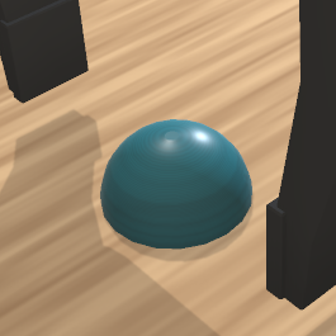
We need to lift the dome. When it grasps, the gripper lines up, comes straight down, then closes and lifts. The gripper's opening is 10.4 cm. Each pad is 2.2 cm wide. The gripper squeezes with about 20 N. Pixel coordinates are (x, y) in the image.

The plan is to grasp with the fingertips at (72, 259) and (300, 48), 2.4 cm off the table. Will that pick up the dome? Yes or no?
No
